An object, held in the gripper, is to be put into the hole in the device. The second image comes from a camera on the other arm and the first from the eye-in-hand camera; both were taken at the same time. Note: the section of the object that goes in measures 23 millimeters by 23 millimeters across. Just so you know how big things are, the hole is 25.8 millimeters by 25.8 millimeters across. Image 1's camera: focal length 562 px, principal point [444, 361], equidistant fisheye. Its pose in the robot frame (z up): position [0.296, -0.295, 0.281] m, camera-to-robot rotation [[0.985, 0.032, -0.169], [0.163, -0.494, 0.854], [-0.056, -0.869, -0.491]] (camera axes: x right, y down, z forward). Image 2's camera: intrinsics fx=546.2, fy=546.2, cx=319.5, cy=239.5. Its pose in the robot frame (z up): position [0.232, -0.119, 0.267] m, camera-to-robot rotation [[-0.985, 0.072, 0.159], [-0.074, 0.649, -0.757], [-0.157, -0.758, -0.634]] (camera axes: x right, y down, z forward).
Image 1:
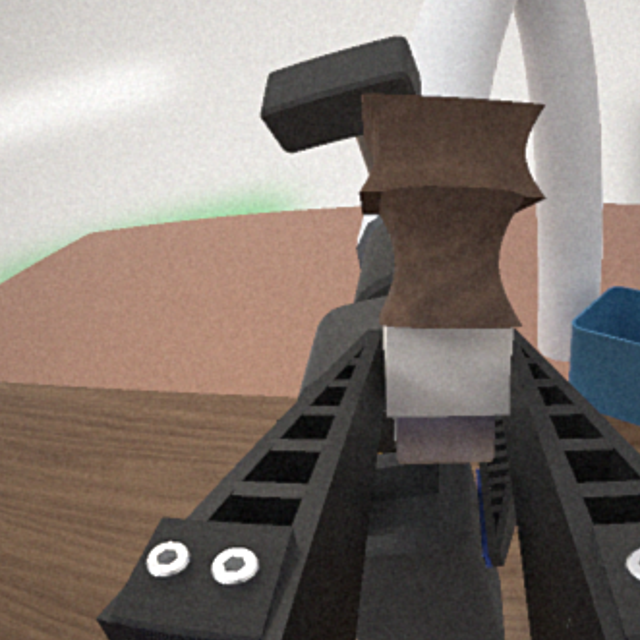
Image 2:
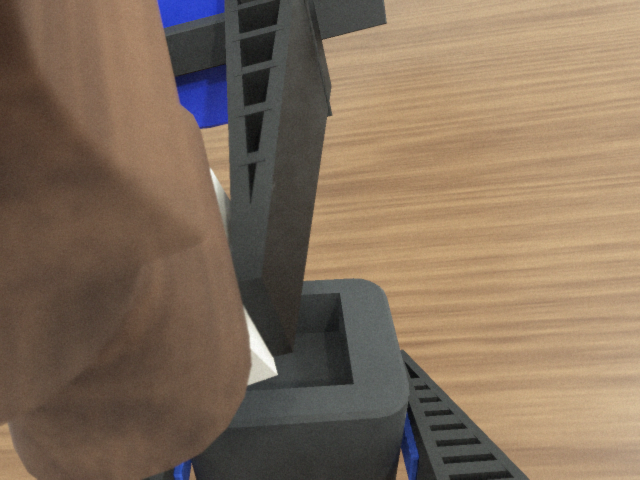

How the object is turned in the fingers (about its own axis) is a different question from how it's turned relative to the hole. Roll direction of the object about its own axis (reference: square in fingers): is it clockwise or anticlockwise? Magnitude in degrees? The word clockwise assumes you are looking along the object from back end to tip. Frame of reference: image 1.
7° anticlockwise

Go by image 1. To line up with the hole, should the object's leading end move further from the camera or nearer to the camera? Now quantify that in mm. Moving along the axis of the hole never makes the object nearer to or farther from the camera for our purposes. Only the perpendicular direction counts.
1.8 mm nearer

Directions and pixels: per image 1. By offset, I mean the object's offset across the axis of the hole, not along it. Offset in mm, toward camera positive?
-1.8 mm

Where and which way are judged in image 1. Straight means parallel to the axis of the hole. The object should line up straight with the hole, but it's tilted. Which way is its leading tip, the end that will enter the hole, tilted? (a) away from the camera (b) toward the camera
b

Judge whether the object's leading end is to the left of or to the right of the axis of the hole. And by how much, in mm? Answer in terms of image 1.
16.3 mm right

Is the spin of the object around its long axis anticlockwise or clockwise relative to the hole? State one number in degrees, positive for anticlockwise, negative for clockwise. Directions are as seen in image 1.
10

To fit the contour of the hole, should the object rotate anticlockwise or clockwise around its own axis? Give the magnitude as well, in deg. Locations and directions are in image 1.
10° clockwise

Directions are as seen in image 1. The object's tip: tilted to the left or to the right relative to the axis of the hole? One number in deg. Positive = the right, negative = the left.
-18
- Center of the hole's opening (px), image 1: [390, 498]
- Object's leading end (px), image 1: [440, 450]
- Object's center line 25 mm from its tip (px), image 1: [441, 353]
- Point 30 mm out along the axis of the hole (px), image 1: [356, 408]
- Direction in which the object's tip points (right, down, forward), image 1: [-0.01, 0.99, 0.14]
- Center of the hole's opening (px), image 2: [285, 338]
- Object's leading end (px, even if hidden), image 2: [203, 334]
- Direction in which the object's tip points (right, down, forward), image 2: [0.18, 0.46, 0.87]
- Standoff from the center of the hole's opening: 8.8 mm
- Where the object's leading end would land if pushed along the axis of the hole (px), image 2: [209, 364]
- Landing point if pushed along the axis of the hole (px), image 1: [447, 474]

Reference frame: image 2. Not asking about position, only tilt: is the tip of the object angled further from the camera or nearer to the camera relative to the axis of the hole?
Further

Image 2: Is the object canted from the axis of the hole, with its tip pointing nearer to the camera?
No

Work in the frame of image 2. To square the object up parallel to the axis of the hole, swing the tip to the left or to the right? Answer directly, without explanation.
Left
